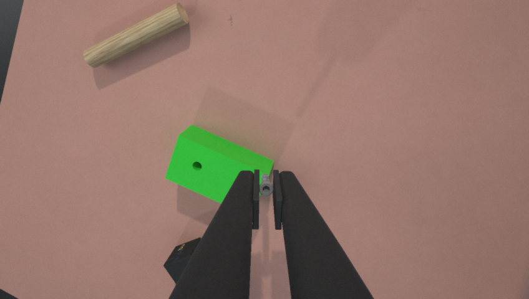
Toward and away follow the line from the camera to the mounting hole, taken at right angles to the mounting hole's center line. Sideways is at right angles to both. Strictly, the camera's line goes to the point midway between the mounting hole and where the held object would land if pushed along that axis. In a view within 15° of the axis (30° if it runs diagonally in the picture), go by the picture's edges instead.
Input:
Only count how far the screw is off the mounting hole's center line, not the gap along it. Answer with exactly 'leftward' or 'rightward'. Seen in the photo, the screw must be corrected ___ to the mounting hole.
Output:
leftward

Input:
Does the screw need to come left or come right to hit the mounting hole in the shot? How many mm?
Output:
Left, 34 mm

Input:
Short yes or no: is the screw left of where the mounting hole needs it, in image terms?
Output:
No

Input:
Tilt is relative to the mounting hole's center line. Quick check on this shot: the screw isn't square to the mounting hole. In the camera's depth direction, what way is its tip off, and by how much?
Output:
Away from the camera, 18°

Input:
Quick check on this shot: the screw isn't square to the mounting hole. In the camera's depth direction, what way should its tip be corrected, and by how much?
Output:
Toward the camera, 18°
